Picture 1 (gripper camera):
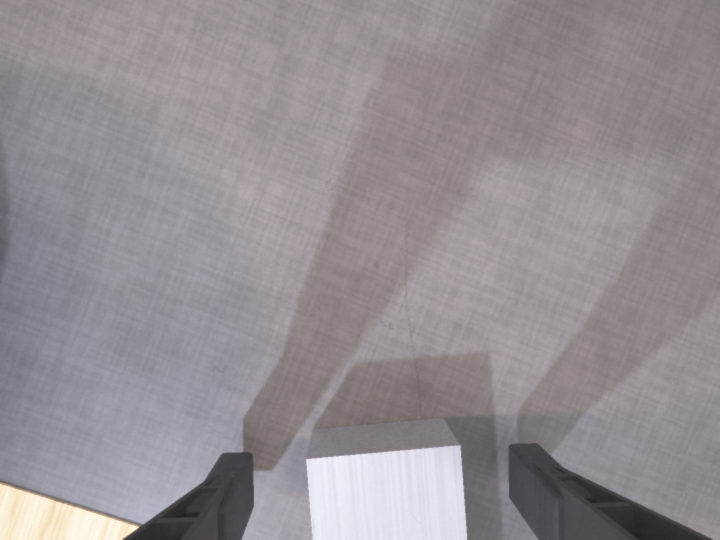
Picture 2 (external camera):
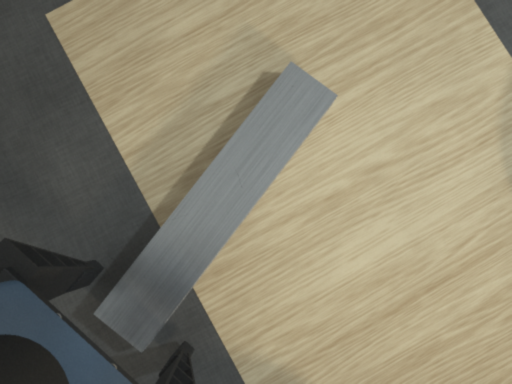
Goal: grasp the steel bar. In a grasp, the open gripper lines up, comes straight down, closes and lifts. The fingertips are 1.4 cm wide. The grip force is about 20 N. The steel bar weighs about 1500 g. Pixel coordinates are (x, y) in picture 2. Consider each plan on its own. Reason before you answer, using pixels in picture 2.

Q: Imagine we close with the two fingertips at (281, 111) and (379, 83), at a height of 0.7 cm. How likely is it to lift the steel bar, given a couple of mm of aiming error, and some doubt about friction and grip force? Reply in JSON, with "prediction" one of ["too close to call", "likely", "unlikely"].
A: Way in: a finger hits the steel bar at (277, 95).
Answer: {"prediction": "unlikely"}

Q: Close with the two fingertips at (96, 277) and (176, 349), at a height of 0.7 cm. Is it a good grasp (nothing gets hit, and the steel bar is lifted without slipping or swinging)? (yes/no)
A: Way in: clear.
The fingers overlap it by 1.4 cm from their tips.
Width at the pads: 4.1 cm
Once gripped, the pads press on it head-on.
Weight: about 1500 g
Center of mass: (220, 202), 9.7 cm horizontally from the middle of where it's gripped
That's more twist than the pads can resist.
Answer: no
